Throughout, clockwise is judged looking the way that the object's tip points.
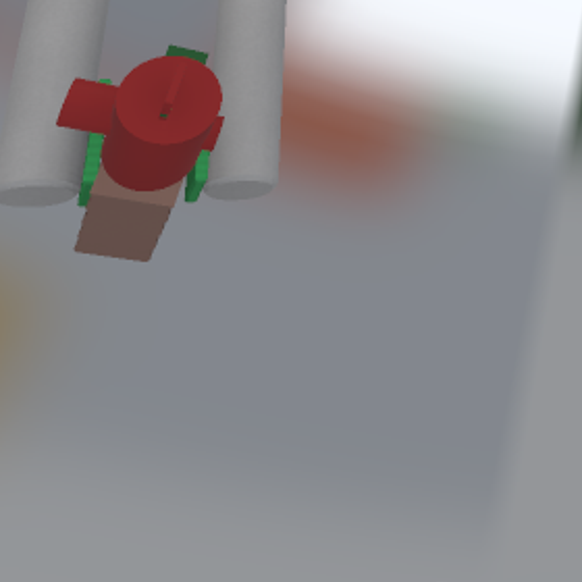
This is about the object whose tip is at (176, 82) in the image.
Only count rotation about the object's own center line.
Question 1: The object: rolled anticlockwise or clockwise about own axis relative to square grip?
Anticlockwise

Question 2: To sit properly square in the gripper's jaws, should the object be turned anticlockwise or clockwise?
Clockwise
